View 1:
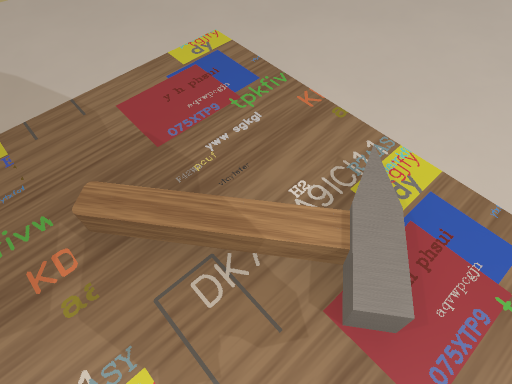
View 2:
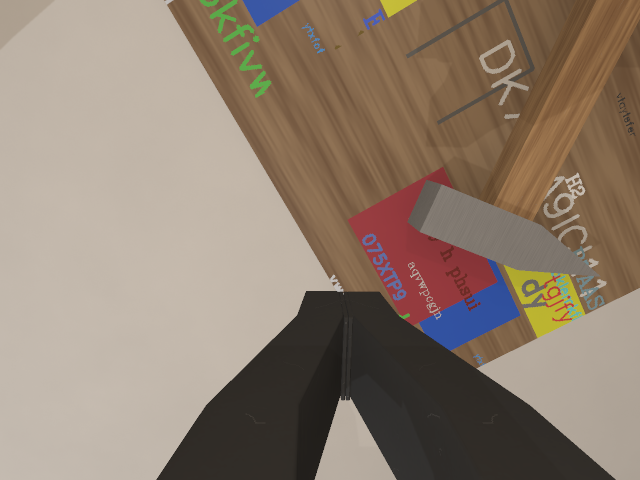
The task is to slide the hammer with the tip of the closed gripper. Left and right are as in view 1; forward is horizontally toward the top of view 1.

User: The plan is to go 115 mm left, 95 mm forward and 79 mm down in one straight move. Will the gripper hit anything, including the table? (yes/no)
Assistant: no
